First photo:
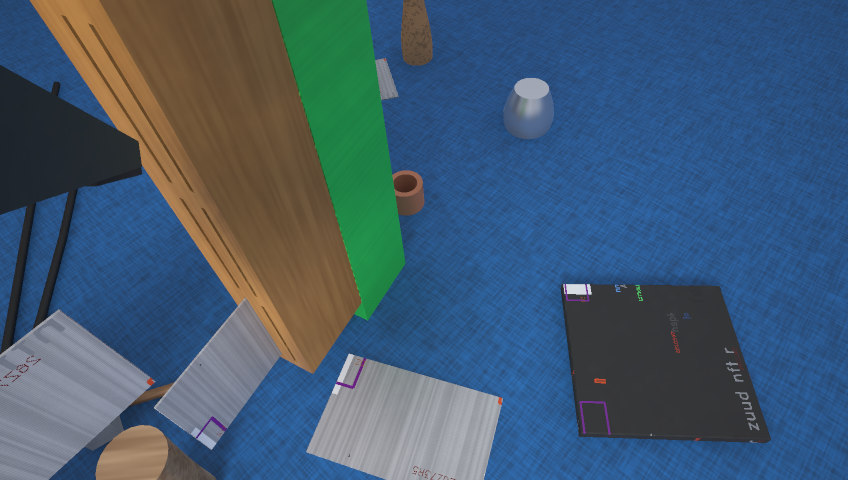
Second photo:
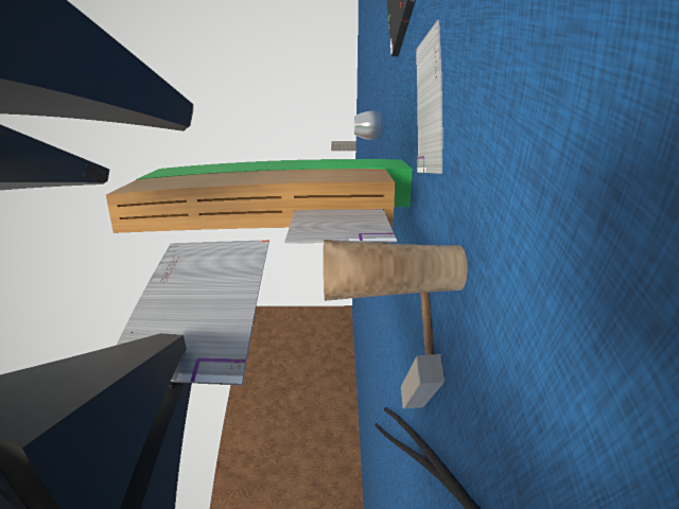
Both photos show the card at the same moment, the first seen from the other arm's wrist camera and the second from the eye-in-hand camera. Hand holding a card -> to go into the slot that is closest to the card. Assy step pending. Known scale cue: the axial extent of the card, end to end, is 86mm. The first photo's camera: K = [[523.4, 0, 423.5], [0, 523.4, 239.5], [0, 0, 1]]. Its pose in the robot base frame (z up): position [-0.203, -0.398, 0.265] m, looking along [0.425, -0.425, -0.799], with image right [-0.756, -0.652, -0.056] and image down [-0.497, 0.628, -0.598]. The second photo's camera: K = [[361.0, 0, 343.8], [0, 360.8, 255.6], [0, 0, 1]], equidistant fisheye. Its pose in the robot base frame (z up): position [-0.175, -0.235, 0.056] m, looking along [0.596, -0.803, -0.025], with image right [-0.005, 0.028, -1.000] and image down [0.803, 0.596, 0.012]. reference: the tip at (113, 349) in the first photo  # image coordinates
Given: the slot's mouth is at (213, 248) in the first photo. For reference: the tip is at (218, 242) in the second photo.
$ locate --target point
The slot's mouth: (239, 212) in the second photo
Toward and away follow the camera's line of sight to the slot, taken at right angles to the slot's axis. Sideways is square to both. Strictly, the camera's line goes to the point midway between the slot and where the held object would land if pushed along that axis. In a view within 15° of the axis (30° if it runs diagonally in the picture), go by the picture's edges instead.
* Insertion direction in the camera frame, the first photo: [0.47, -0.72, 0.51]
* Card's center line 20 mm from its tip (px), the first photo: (55, 399)
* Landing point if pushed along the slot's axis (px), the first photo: (210, 246)
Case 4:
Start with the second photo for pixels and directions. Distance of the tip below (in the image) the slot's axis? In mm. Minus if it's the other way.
+1.5
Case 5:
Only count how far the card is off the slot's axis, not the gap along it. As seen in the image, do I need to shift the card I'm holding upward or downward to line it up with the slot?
upward
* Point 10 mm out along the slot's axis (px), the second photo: (235, 217)
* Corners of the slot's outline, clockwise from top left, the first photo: (180, 199), (184, 200), (240, 288), (237, 286)
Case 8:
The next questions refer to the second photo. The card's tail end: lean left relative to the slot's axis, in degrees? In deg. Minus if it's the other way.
-2
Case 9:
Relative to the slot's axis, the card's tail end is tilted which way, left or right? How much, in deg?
2° right
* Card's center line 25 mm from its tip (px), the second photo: (205, 271)
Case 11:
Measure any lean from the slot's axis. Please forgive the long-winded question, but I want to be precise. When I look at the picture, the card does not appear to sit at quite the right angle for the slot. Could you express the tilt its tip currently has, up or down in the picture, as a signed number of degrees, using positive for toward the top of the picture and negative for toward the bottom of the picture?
+11°
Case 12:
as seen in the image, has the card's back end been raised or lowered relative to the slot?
it's been lowered.
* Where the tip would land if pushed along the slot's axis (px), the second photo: (239, 215)
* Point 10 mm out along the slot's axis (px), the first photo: (194, 269)
